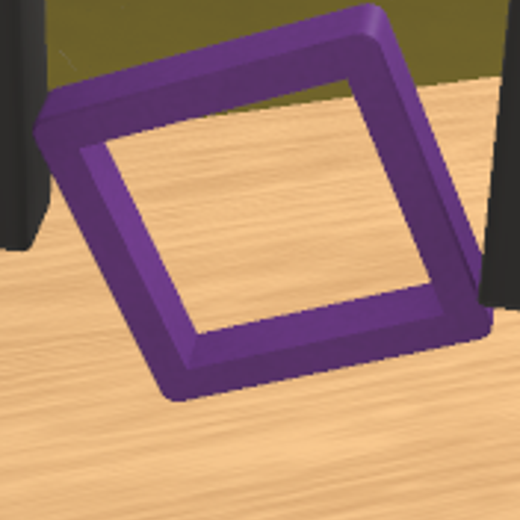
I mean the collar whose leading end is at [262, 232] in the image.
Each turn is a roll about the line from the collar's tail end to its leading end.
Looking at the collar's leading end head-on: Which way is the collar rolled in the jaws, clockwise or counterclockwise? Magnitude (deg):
23° counterclockwise
